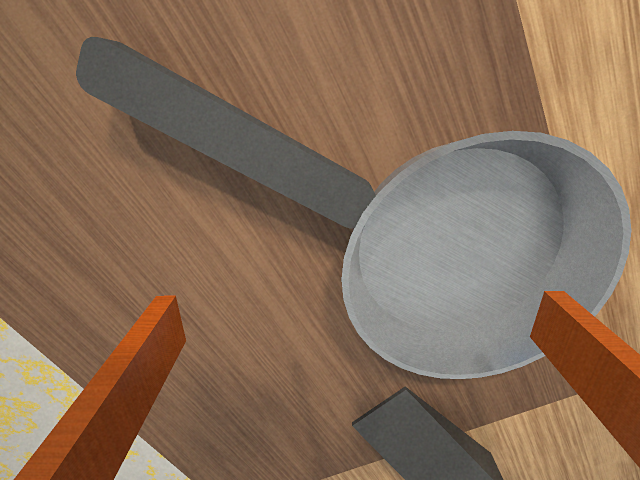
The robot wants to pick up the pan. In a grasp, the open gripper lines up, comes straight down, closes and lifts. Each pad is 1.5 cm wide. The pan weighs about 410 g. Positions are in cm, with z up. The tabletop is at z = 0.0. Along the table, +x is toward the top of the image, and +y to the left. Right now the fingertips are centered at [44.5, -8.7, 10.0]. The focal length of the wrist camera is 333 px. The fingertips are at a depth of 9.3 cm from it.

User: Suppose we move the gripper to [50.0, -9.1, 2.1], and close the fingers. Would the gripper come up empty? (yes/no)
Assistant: yes
